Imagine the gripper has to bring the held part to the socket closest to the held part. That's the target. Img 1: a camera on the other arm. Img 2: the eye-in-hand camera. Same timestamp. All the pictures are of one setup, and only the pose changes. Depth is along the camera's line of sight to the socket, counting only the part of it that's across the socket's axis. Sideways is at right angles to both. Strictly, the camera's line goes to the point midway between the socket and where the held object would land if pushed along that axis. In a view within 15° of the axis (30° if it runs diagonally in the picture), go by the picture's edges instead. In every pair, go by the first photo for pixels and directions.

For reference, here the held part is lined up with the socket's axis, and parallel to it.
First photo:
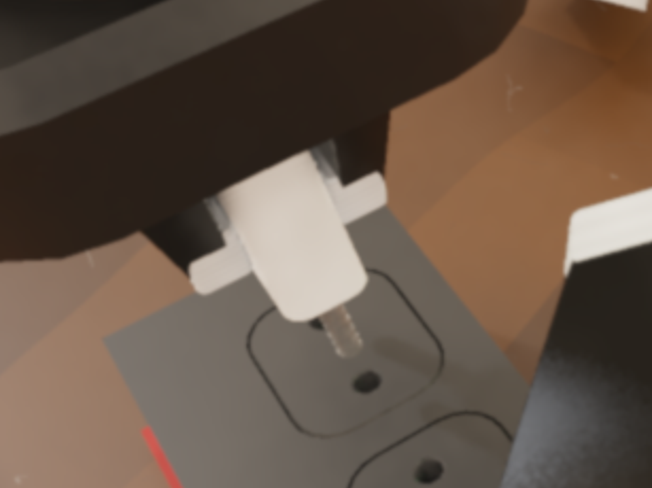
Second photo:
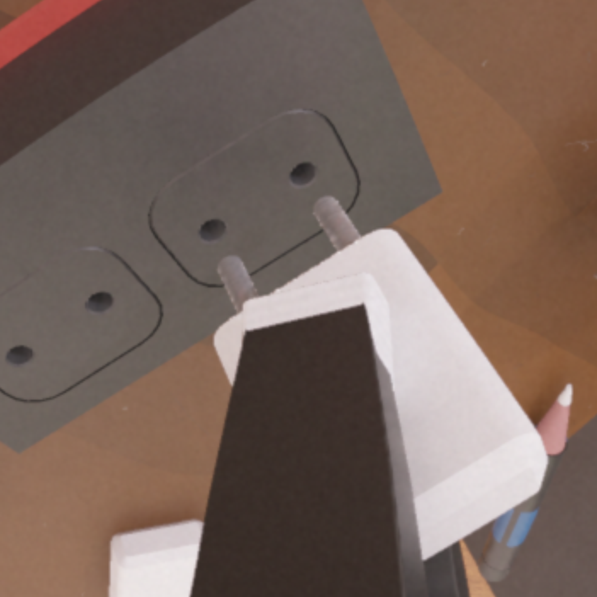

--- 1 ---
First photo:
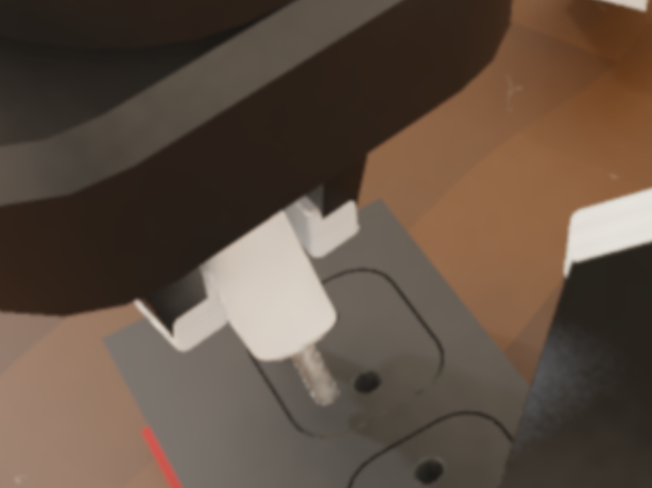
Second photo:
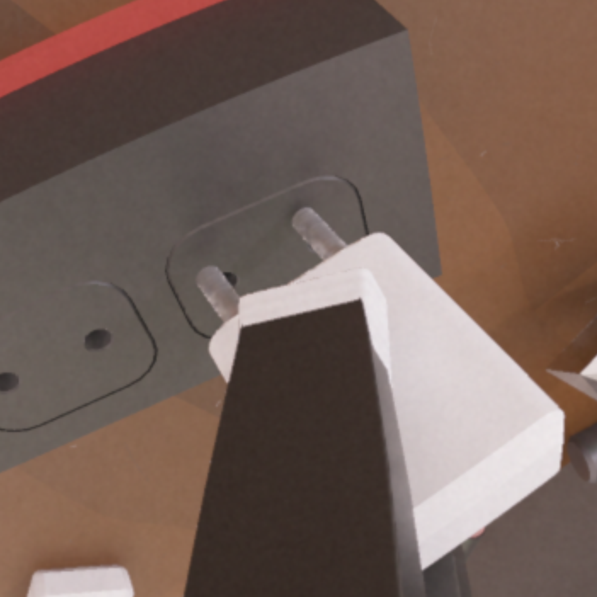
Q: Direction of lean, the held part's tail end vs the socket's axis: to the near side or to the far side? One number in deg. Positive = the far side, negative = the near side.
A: 9
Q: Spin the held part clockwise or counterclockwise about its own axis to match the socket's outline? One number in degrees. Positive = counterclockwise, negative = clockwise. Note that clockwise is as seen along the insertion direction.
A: -2
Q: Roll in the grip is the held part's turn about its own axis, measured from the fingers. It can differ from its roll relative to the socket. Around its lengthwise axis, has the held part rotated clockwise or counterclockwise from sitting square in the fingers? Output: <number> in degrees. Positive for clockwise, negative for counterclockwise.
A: 9
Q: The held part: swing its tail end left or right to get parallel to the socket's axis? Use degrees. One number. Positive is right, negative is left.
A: 0

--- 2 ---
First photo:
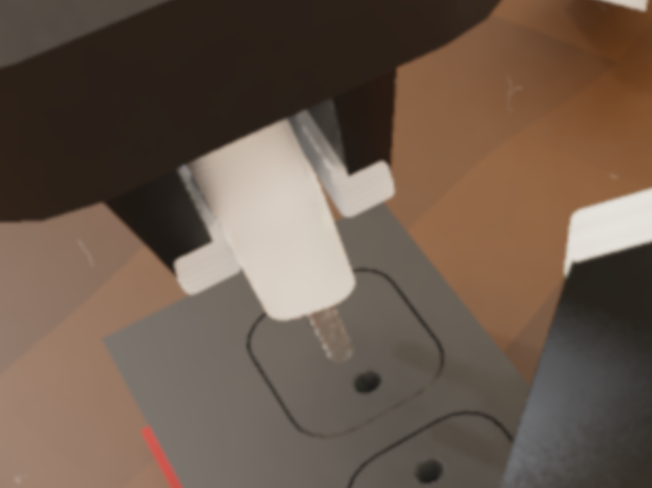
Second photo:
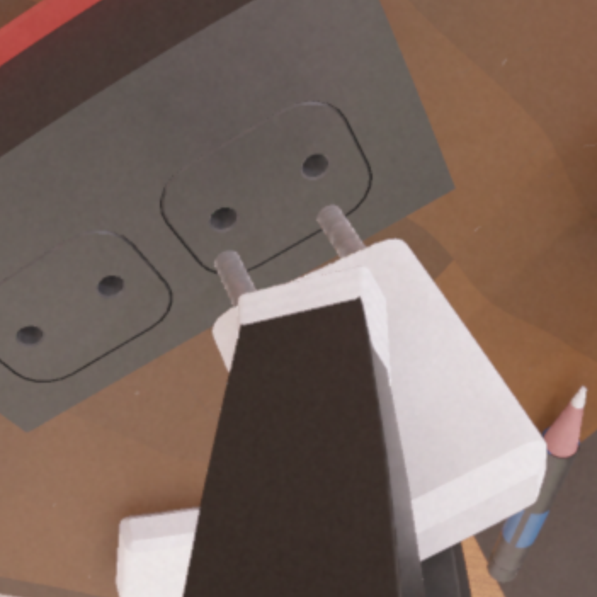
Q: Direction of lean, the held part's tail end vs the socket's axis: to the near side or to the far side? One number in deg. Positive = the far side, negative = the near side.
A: 3
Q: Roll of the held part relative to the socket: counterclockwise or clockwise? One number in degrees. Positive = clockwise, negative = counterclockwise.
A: 11
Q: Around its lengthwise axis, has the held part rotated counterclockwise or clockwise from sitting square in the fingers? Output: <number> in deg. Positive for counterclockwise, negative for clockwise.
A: -11

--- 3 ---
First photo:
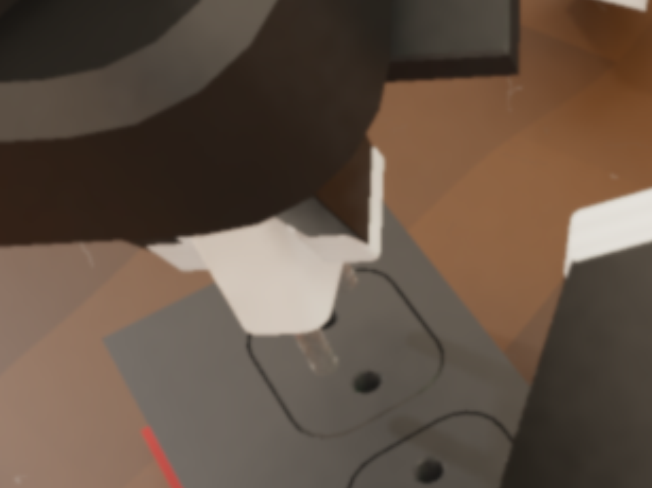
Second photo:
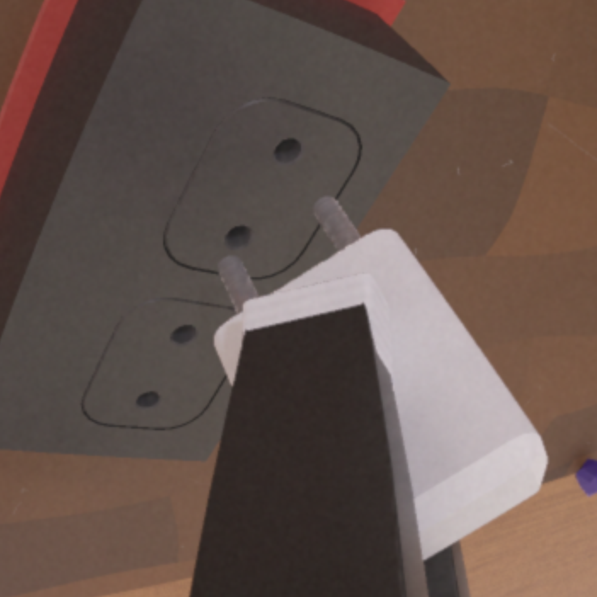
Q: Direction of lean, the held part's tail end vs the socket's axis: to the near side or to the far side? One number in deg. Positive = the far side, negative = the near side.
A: 0
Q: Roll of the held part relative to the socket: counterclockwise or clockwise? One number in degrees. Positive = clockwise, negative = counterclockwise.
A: 35
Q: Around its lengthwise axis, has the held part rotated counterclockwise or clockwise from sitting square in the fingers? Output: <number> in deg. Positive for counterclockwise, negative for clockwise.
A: 0
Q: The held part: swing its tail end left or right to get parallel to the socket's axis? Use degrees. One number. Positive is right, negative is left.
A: 0
